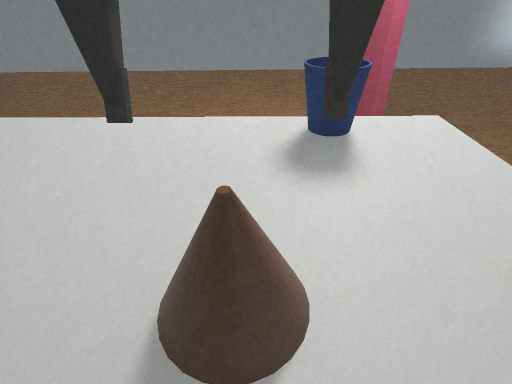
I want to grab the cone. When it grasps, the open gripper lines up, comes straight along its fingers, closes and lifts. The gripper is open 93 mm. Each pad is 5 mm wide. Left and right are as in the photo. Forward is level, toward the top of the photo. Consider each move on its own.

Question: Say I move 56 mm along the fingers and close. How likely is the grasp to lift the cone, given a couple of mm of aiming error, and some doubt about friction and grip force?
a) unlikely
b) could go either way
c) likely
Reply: a

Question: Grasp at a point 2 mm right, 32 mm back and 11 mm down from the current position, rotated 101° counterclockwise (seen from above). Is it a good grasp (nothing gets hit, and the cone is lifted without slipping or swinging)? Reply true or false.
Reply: false
